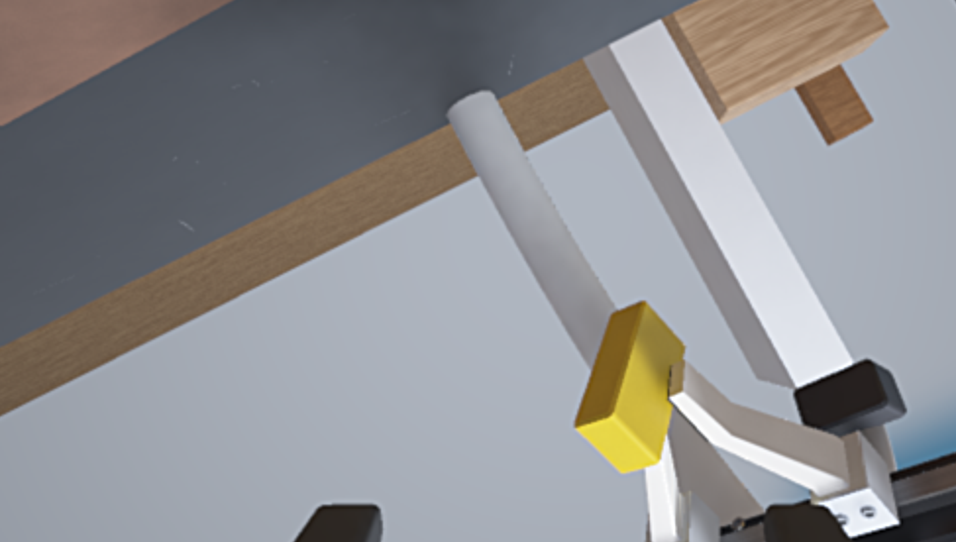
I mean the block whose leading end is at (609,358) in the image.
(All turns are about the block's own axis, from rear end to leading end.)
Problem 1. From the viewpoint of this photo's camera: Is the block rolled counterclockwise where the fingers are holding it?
No
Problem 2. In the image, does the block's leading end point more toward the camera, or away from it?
Toward
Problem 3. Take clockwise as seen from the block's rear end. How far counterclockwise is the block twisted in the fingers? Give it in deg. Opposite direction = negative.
8
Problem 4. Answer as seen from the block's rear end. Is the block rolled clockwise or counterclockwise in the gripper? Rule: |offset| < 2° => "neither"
Counterclockwise
